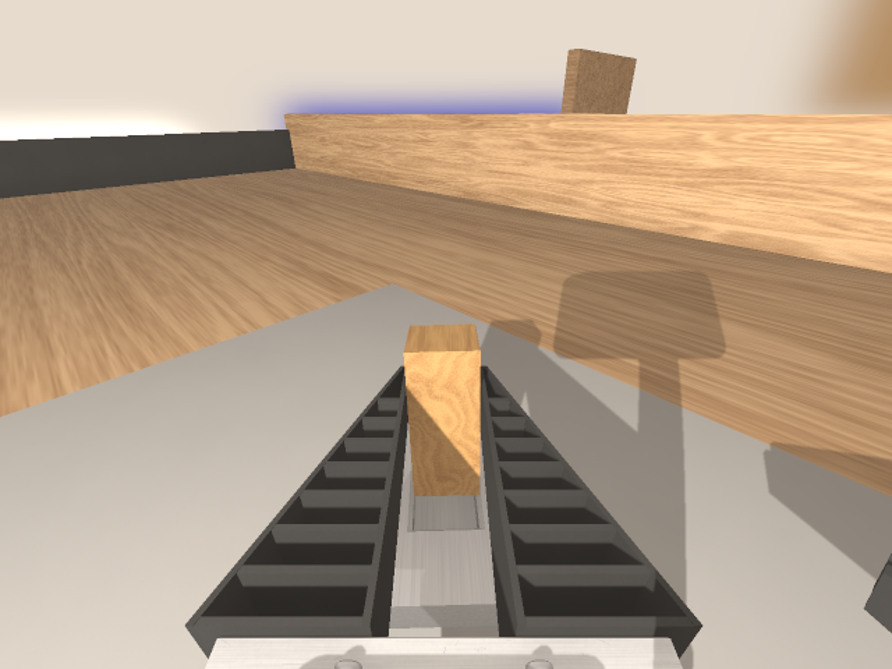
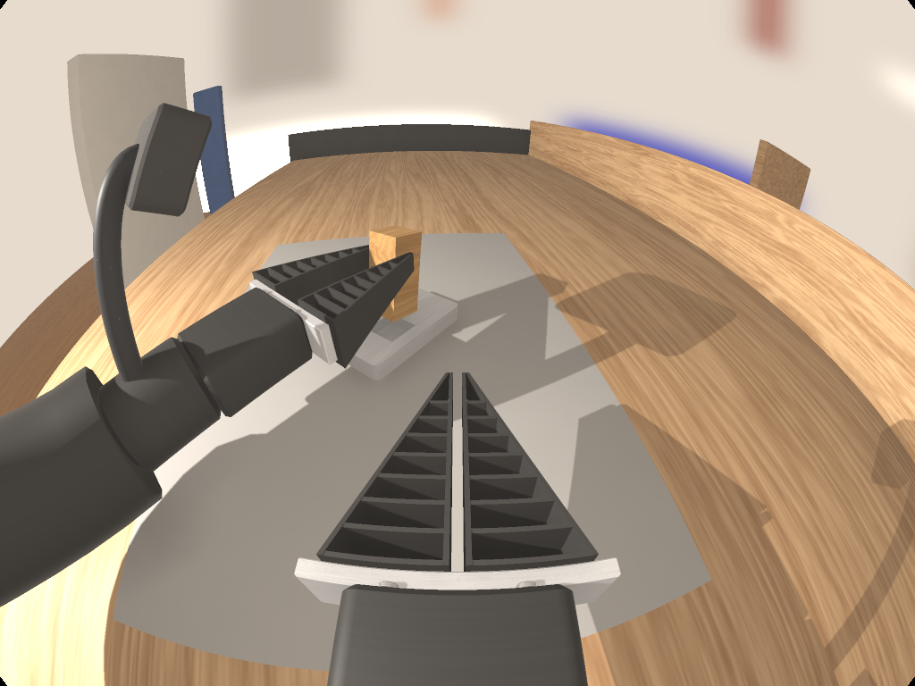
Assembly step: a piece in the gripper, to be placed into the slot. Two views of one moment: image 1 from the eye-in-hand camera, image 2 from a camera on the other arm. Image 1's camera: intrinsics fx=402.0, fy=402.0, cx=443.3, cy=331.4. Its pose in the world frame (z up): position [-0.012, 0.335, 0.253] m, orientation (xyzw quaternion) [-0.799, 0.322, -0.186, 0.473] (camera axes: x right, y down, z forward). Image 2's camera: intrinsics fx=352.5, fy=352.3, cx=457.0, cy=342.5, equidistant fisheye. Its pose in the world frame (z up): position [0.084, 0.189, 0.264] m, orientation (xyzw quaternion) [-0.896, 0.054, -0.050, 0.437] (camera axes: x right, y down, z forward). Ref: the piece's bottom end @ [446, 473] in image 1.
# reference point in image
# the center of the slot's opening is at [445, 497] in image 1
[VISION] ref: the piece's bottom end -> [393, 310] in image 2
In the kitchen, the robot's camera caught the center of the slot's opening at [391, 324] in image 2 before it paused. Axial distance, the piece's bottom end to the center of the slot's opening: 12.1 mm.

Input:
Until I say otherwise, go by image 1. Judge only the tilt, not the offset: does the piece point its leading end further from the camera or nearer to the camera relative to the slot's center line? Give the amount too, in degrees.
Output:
nearer, 7 degrees
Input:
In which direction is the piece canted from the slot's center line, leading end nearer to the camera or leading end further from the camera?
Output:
nearer
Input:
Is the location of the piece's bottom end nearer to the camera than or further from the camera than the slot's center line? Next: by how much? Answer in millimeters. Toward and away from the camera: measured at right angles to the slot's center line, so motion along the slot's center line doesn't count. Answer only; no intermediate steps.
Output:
further, 3.0 mm
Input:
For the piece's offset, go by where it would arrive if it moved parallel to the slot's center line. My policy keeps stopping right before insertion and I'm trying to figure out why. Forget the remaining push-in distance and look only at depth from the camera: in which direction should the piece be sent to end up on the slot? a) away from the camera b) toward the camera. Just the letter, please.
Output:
b
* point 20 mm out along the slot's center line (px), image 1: [444, 465]
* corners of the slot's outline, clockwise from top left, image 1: [414, 473], [473, 472], [479, 525], [412, 527]
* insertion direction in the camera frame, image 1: [0.01, 0.88, 0.48]
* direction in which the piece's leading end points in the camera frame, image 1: [0.03, 0.93, 0.37]
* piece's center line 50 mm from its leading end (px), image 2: [395, 249]
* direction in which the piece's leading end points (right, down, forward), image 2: [-0.10, 0.85, 0.51]
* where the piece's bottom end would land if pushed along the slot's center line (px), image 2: [394, 323]
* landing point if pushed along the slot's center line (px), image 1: [446, 492]
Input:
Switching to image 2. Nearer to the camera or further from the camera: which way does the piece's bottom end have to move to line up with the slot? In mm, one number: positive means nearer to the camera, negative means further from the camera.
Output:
+1.5
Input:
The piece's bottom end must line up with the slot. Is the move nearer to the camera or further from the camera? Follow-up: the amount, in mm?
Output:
nearer, 1.5 mm
